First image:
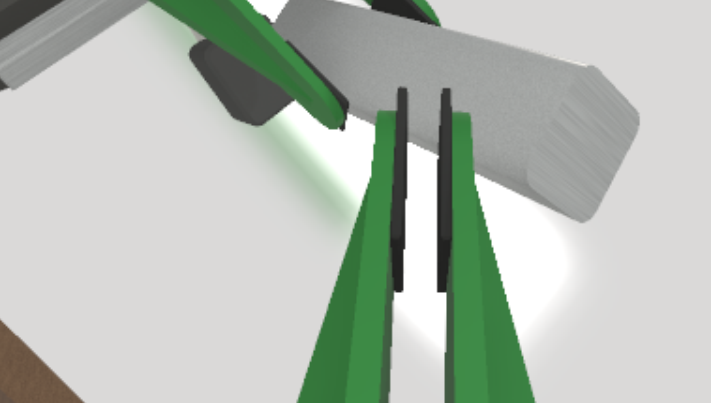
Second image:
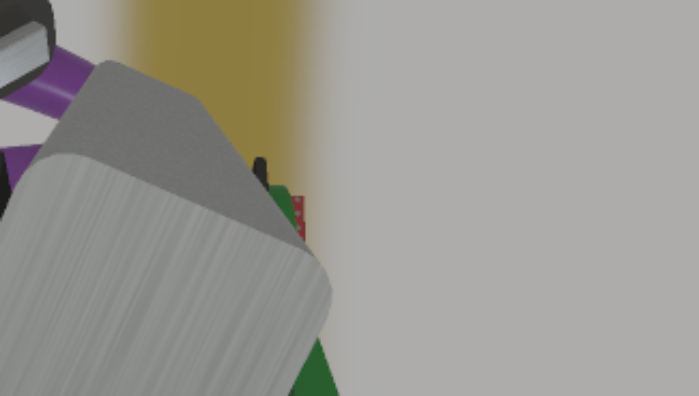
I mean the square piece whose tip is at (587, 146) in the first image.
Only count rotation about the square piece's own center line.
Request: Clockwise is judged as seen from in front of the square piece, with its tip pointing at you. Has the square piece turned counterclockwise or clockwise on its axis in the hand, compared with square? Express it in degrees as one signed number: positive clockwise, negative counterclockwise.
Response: -22
